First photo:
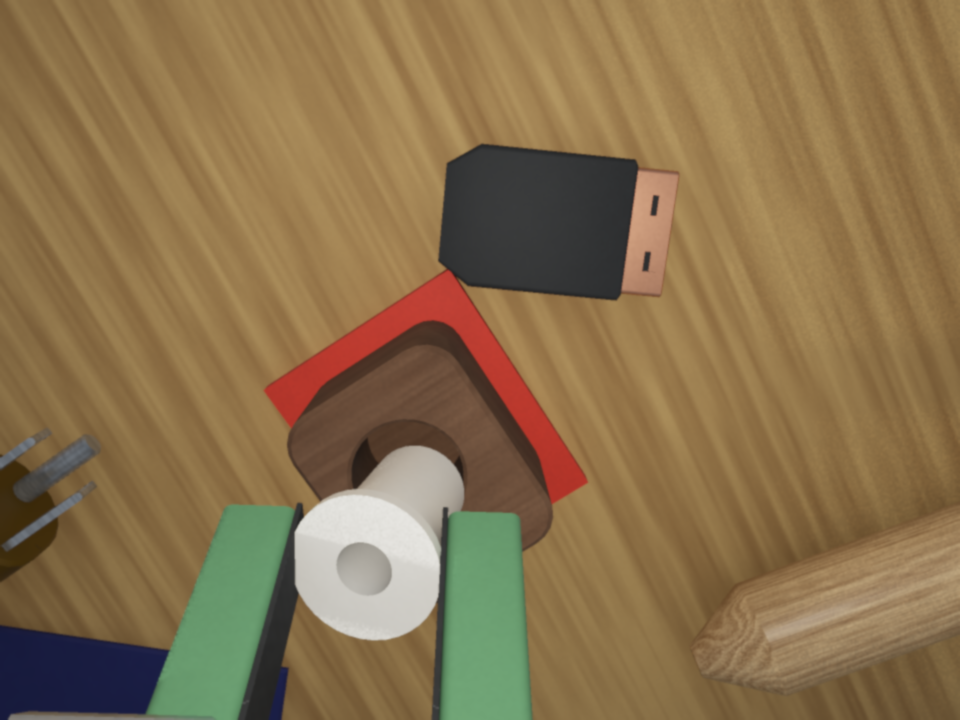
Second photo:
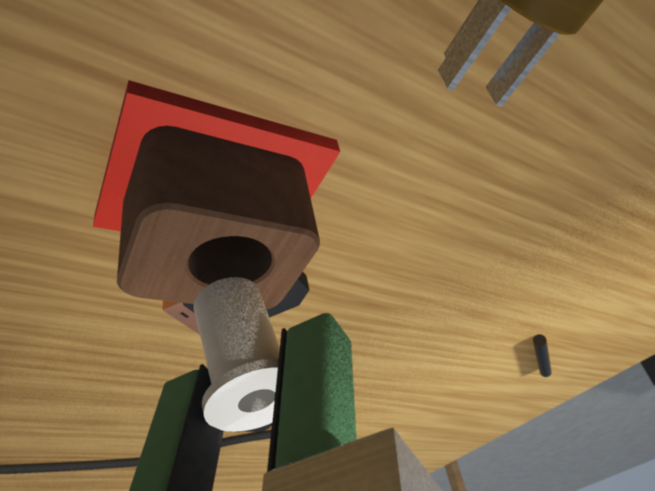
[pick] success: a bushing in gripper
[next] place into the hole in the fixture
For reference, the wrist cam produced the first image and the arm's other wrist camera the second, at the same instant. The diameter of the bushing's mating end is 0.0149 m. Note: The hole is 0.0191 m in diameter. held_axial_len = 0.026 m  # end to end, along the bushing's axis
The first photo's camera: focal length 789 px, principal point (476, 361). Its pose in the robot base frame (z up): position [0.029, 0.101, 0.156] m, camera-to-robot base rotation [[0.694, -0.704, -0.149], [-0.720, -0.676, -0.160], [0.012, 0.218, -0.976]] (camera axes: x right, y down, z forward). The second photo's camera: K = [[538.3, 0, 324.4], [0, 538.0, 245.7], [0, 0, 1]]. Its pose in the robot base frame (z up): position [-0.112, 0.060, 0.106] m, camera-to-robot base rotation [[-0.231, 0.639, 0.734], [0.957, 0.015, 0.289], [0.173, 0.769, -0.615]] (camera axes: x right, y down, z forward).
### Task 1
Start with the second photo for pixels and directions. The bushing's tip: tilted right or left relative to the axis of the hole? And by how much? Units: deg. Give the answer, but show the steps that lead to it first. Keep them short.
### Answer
Tip at (227, 301)
20 mm back along its center line: (249, 374)
If it were straight, that would be at (233, 384)
The difference has a component of 16.4 px right
At about 5.11 px/mm, that's 16.4 / 5.11 = 3.2 mm
Its tail end leans asin(3.2 / 20) = 9° that way, so its tip points left
Answer: 9° left

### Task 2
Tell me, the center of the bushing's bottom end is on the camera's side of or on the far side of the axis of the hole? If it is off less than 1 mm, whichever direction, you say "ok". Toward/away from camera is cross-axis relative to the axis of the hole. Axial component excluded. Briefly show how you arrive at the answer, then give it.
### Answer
The second photo: tip at (227, 301), hole at (230, 265)
The first photo: tip at (418, 490), hole at (407, 477)
Let g be the gap along the axis, d the offset away from the second photo's camera, and s the offset to the right in the second photo
s ≈ -1.4 mm
In the second photo it looks 8.0 mm out along the axis: 0.79 g + 0.61 d = 8.0
In the first photo it looks 1.7 mm out along the axis: 0.36 g - 0.85 d - 0.38 s = 1.7
Solving: g = 8.4 mm, d = 2.2 mm
Answer: far side

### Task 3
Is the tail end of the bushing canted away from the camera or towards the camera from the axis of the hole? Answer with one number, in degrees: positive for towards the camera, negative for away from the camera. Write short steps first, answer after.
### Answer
If it were straight, the bushing would be seen about 56° from end-on
It's seen about 49° from end-on
Its tail end leans 56 - 49 = 7° towards the camera, so its tip points away from the camera
Answer: +7

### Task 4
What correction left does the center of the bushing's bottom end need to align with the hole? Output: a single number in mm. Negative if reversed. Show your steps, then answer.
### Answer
Tip at (227, 301), hole at (230, 265)
Gap along the axis ≈ 8.4 mm
Pushed straight in, it lands at (225, 271)
Its miss has a component of 6.1 px left
Scale that way ≈ 4.4 px/mm
Offset = 6.1 / 4.4 = 1.4 mm
Answer: -1.4
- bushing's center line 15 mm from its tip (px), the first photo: (390, 531)
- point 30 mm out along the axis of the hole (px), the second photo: (240, 386)
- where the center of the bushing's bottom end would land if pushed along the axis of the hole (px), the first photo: (421, 471)

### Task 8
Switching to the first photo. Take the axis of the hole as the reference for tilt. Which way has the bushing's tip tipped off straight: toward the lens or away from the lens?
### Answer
Toward the lens, by 3°.

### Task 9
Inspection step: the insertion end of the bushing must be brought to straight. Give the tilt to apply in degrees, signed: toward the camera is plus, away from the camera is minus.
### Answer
-3°
